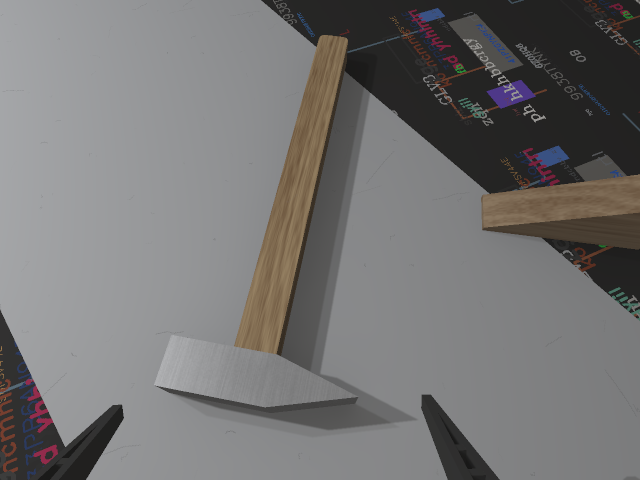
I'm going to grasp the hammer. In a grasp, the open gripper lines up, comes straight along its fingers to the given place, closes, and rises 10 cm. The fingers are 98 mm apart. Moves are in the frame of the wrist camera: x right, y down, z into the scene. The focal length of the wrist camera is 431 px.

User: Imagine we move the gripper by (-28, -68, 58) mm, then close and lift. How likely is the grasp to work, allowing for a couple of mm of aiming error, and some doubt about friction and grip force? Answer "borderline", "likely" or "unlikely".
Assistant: unlikely

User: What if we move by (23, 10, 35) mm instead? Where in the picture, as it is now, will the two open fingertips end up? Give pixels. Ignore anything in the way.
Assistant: (216, 401) and (456, 394)
